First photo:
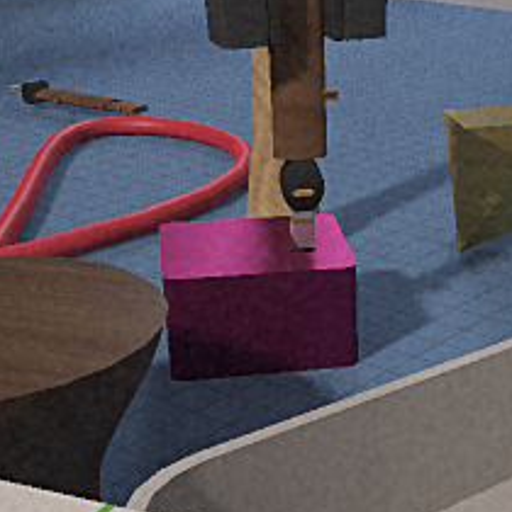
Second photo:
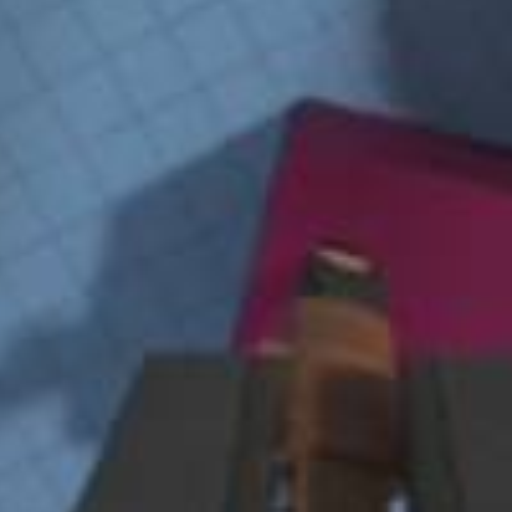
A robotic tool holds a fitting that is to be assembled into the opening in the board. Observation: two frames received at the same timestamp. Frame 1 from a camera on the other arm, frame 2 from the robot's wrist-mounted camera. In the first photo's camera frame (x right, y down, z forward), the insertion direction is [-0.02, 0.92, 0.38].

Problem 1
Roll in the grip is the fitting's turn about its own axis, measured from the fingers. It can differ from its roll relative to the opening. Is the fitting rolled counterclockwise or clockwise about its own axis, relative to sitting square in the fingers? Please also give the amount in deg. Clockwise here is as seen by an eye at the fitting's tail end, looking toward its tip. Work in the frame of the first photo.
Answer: Hard to tell from this view: somewhere between 19.0 degrees clockwise and 13.0 degrees counterclockwise. I'd look again from closer, or from another side.
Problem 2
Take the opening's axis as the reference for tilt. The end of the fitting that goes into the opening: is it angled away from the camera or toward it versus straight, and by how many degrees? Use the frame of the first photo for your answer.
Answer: Away from the camera, 1.9°
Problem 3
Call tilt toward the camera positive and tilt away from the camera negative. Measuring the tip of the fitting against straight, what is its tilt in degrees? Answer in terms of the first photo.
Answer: -1.9°
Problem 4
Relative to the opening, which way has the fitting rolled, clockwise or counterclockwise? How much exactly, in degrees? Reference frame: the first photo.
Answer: Can't tell exactly from this view: probably between 6.0 degrees clockwise and 26.0 degrees counterclockwise. I'd look again from closer, or from another side.
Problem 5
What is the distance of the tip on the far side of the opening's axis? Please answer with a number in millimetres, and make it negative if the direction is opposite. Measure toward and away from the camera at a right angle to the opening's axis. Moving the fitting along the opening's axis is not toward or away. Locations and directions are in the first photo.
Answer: 0.0
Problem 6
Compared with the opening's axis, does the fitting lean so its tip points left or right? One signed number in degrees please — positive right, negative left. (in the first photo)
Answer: -0.2
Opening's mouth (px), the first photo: (303, 249)
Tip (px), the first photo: (303, 246)
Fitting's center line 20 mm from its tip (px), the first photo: (300, 154)
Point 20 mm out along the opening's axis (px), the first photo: (299, 156)
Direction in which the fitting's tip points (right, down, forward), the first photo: [-0.03, 0.91, 0.41]
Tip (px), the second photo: (338, 257)
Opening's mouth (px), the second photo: (338, 255)
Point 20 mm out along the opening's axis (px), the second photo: (337, 324)
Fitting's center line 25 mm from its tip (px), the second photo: (338, 339)
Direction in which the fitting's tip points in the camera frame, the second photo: [0.02, -0.17, 0.98]
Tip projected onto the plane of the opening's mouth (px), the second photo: (338, 255)
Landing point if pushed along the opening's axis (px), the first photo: (304, 249)
